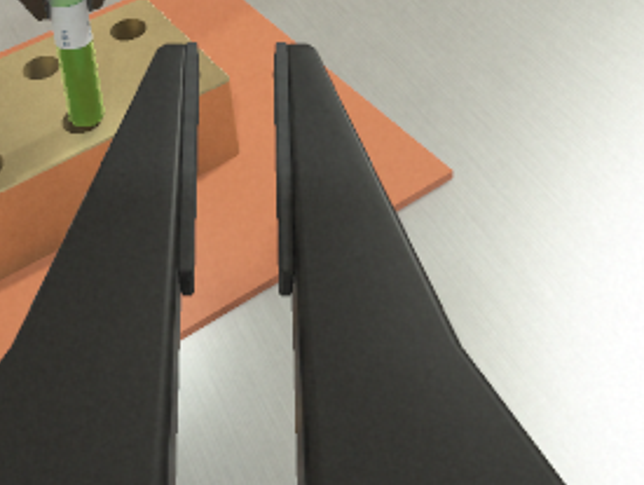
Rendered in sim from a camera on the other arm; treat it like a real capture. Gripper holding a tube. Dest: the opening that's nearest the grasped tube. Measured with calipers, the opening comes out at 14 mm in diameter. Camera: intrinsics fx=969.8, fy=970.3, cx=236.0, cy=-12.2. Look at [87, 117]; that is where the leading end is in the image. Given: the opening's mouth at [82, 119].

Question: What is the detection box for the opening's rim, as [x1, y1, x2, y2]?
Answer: [61, 105, 102, 133]
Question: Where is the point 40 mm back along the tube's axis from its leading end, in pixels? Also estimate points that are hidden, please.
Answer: [68, 11]
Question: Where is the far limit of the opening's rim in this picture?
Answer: [79, 106]
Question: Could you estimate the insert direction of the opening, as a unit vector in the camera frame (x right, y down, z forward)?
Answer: [0.10, 0.82, 0.56]
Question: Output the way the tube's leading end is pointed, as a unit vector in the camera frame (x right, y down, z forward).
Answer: [0.08, 0.89, 0.45]
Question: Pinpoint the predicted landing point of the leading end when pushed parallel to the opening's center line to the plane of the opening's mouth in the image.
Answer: [89, 125]
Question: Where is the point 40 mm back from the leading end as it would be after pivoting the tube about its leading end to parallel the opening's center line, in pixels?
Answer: [62, 20]
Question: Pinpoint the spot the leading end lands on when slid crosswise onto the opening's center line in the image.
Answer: [80, 111]
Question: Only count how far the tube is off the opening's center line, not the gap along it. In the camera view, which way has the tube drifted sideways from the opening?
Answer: To the right
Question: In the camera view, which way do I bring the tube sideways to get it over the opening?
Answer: To the left
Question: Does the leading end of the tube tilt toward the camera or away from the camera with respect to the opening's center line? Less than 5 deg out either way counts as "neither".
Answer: toward
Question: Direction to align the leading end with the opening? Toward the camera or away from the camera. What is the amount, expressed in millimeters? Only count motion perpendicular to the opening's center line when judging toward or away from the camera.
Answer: away, 4.1 mm
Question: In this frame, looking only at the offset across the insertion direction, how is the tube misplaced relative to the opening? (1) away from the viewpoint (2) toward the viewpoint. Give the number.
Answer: 2
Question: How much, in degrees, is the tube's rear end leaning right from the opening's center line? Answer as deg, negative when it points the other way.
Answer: +4
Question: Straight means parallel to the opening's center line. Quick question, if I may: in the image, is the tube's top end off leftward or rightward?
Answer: It is off 4° rightward.
